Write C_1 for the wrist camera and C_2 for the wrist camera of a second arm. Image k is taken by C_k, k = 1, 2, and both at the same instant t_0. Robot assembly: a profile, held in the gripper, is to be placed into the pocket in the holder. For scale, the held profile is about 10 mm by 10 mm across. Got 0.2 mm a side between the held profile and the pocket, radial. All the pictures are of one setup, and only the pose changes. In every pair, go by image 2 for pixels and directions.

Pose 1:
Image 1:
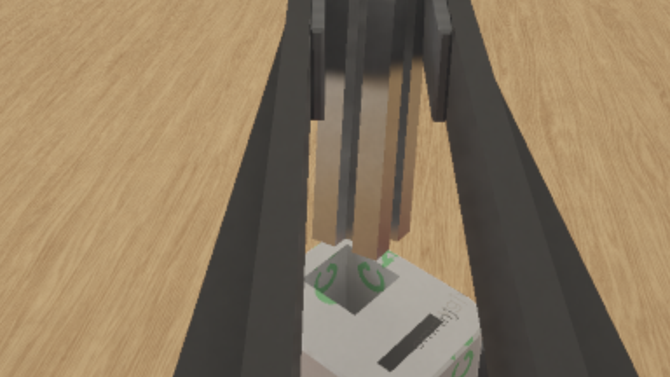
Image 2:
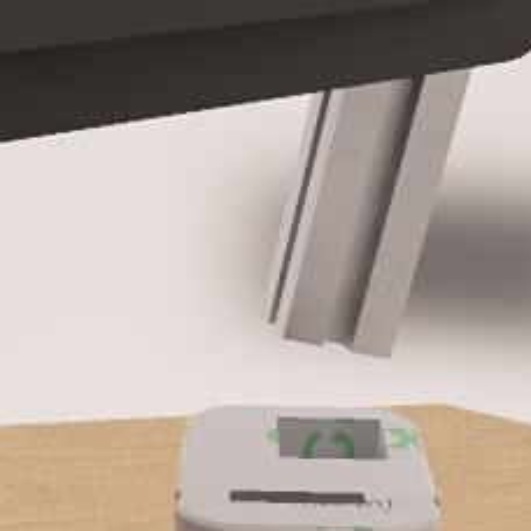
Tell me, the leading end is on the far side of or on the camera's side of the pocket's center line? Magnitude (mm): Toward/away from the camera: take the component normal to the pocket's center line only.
camera's side, 3 mm
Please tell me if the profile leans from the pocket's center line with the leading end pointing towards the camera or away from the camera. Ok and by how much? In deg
towards, 7.9 degrees
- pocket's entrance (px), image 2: x=331, y=437
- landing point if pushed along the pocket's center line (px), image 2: x=316, y=449

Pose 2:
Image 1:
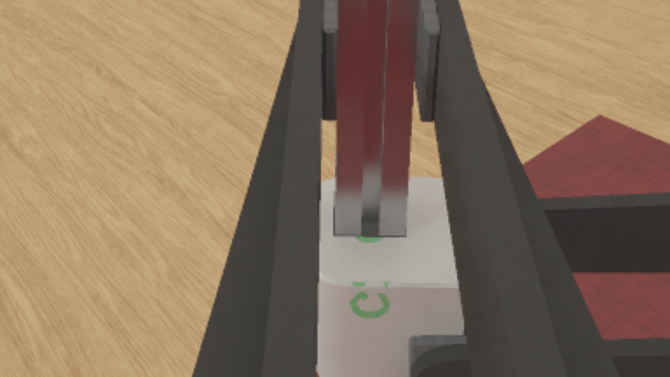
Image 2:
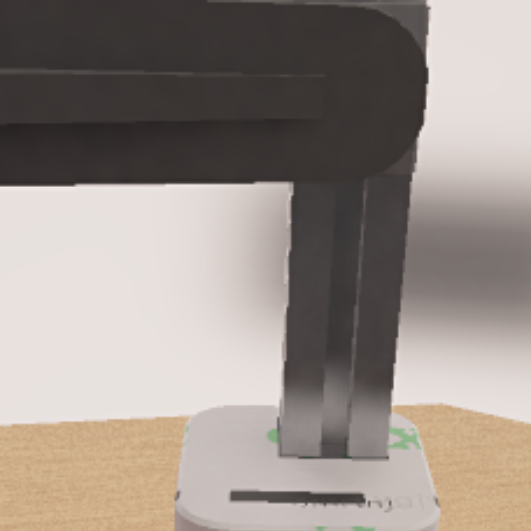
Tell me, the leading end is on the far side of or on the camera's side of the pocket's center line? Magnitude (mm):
0 mm
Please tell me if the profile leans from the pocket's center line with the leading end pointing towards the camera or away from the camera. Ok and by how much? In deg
0.0 degrees
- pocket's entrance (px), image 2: x=331, y=437
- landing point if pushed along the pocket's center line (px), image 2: x=331, y=437

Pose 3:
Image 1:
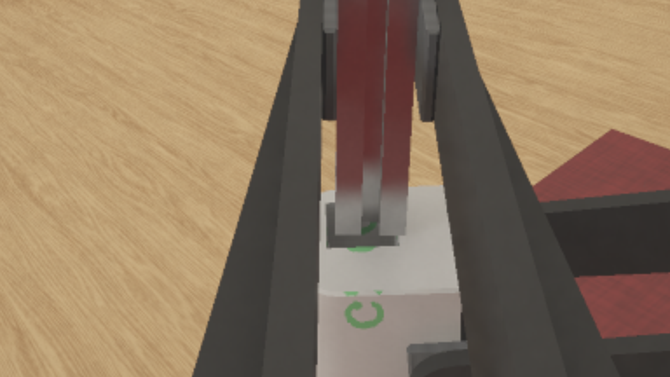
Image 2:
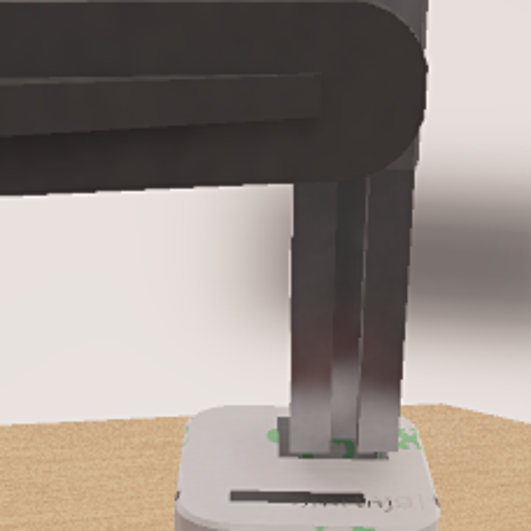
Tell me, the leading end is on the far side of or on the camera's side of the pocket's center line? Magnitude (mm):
camera's side, 1 mm
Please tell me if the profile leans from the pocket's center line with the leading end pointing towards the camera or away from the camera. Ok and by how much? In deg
away, 3.3 degrees
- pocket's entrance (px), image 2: x=331, y=437
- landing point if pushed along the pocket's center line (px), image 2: x=340, y=442

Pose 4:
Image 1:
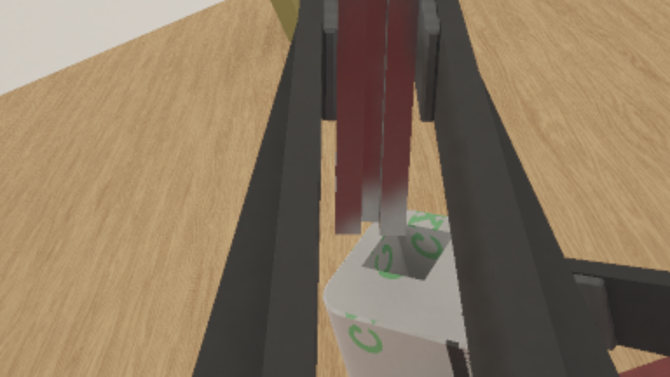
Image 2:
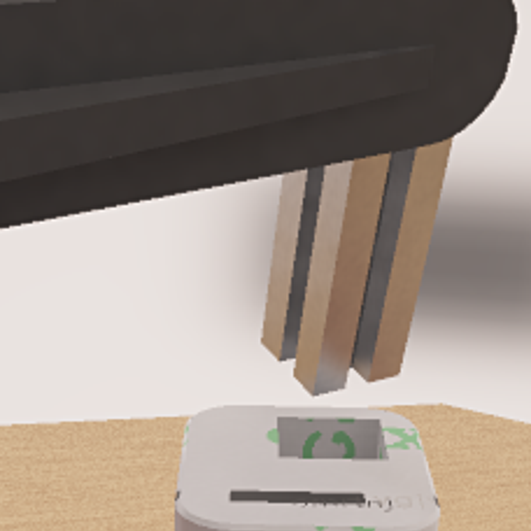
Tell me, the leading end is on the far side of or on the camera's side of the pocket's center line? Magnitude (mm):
far side, 5 mm
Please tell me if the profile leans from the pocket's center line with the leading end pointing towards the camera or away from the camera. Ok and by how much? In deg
away, 13.4 degrees
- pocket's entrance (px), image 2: x=331, y=437
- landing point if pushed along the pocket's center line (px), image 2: x=325, y=419
